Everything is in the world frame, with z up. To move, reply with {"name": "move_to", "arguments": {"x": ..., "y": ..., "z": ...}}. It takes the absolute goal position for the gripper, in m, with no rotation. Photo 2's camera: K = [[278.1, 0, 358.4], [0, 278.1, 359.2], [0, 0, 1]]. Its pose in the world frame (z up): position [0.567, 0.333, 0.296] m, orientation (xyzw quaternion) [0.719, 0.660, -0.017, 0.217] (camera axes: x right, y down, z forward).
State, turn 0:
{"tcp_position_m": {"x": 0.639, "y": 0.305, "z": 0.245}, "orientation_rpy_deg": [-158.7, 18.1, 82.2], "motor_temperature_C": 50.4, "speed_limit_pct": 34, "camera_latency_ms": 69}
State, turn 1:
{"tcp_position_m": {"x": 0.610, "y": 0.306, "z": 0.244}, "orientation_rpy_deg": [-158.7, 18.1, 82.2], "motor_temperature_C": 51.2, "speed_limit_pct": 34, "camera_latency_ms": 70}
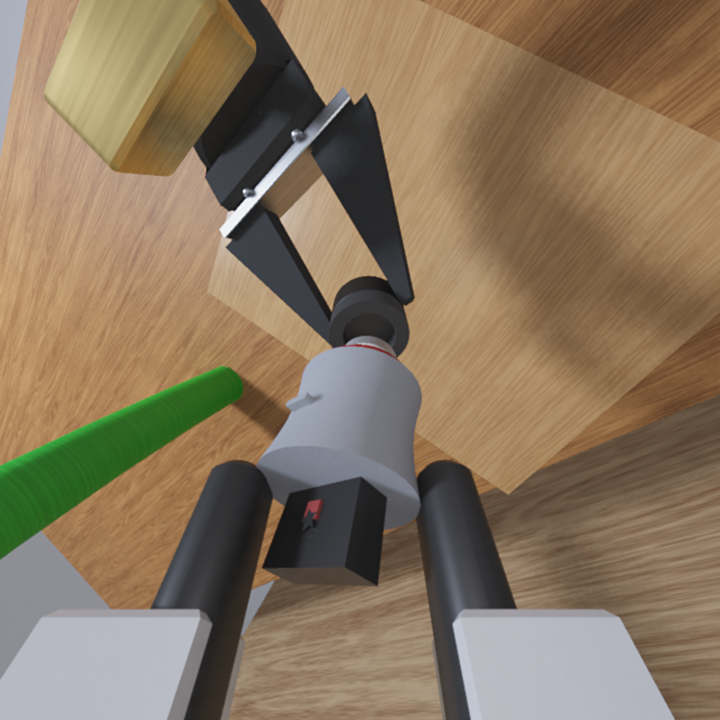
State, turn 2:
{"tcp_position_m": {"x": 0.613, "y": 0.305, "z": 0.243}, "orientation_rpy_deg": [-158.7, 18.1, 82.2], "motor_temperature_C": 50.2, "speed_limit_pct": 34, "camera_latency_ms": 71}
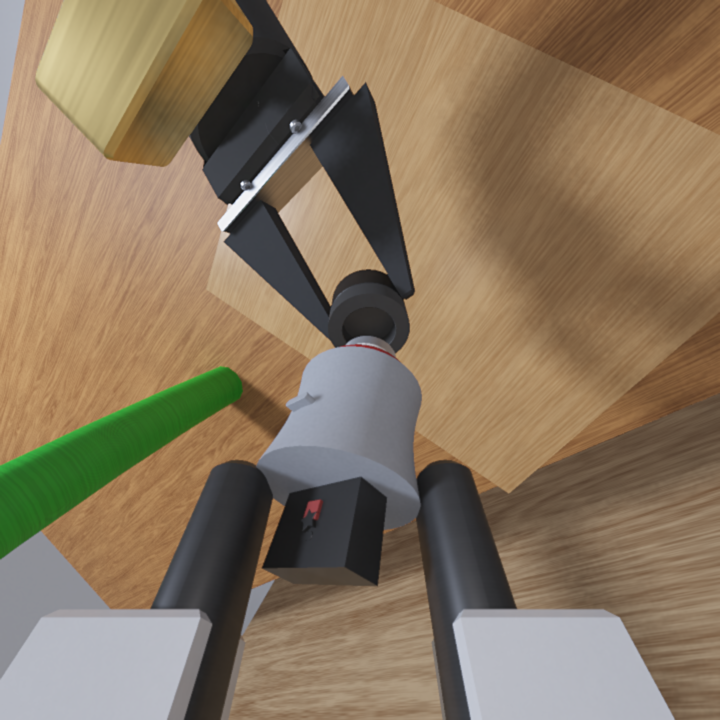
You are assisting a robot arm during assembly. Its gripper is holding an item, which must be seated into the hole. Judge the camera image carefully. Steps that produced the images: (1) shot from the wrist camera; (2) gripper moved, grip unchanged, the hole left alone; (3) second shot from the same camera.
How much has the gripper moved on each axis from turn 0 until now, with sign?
{"x": -0.026, "y": 0.000, "z": -0.002}

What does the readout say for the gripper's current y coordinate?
0.305
